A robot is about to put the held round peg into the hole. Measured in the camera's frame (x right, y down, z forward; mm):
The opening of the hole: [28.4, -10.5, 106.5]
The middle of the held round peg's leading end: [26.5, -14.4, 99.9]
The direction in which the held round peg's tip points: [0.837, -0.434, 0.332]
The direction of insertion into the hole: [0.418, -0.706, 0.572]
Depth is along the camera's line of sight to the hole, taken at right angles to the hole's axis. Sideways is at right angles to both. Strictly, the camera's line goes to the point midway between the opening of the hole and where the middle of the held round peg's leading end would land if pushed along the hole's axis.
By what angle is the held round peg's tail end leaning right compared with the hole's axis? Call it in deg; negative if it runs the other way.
-32

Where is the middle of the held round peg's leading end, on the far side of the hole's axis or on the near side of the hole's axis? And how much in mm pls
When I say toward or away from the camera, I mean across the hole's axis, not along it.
near side, 7.4 mm

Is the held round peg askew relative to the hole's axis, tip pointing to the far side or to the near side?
near side
